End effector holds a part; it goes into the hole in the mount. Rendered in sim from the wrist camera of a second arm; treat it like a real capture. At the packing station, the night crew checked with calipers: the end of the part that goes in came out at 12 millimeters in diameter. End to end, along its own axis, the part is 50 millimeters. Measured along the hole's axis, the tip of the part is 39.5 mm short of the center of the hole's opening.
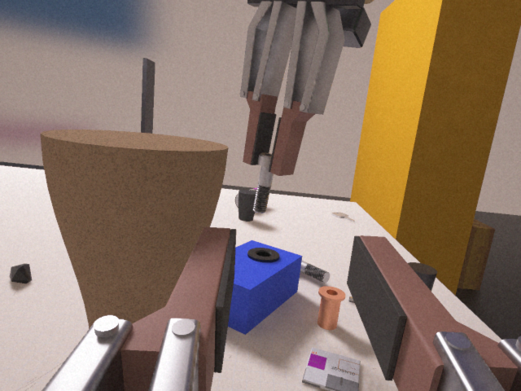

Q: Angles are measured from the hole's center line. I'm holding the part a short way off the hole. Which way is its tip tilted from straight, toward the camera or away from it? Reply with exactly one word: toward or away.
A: away
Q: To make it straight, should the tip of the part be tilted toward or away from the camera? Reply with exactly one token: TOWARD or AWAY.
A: TOWARD
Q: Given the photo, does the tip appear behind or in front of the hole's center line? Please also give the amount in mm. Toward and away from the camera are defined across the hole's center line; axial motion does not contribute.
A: Can't tell exactly from this view: somewhere between 5.0 mm in front and 6.0 mm behind. A closer look or another angle would help.
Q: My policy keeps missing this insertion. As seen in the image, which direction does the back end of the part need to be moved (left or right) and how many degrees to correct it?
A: Left, 5 degrees
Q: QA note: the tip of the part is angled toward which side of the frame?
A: Left
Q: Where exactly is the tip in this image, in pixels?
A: [259, 210]
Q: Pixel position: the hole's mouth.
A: [263, 253]
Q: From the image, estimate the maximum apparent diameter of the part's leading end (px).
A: 13
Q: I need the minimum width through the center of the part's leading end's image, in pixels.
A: 4
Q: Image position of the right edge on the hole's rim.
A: [271, 254]
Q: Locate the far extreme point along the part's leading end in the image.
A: [259, 208]
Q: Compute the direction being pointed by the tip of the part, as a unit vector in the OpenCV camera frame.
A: [-0.18, 0.94, 0.29]
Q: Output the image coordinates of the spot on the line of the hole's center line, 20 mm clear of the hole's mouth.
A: [266, 232]
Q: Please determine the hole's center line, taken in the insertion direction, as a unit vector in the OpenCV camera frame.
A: [-0.10, 0.97, 0.22]
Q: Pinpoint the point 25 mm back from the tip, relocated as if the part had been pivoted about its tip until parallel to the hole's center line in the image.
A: [262, 183]
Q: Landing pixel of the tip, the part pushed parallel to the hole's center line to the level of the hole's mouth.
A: [255, 253]
